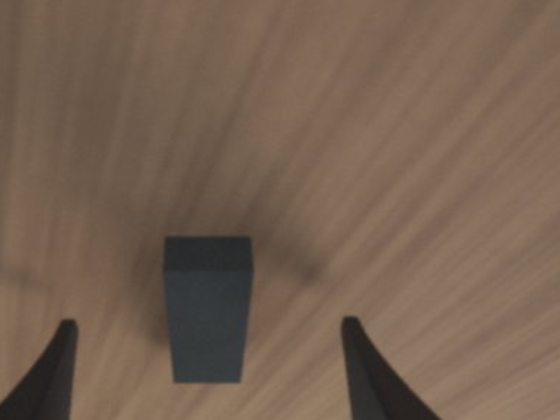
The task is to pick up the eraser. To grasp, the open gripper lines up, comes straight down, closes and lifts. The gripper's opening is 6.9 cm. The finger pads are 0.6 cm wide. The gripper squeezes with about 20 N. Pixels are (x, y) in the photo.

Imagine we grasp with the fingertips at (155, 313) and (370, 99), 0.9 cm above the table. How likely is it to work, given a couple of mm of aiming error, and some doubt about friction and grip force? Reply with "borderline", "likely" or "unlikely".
unlikely
